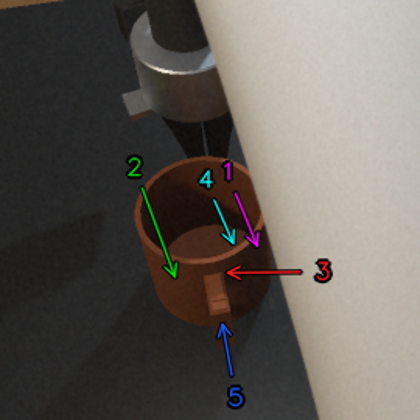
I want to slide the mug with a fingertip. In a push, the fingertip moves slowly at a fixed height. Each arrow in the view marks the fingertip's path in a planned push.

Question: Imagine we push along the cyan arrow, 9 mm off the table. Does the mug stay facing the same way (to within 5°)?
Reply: No
